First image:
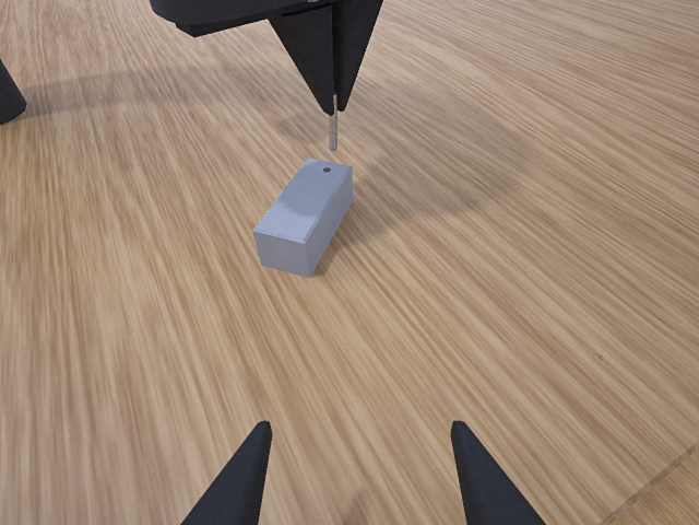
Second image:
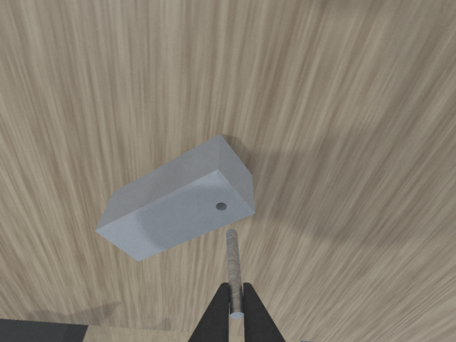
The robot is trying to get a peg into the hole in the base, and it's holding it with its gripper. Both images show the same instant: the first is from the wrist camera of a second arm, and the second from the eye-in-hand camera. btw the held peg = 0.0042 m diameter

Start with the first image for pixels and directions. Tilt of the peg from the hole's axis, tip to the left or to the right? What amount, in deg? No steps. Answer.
3° left
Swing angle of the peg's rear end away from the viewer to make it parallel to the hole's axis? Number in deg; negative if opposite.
-2
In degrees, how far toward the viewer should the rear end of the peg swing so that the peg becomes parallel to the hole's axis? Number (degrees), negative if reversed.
2
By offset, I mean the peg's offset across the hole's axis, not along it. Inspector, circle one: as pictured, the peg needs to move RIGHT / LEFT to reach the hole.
Left
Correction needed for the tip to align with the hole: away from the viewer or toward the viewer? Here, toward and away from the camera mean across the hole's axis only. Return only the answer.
Toward
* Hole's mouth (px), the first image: [326, 169]
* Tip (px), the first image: [333, 151]
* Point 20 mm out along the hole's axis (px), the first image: [324, 136]
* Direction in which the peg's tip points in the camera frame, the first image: [-0.02, 0.71, 0.71]
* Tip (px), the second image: [231, 230]
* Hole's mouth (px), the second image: [221, 206]
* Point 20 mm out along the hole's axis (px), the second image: [219, 250]
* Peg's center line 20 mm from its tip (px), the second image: [234, 281]
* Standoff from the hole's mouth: 11 mm
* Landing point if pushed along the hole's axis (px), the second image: [231, 208]
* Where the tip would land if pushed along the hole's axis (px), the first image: [334, 168]
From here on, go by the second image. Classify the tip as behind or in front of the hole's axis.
Behind
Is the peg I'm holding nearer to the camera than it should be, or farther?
It's farther than it should be.
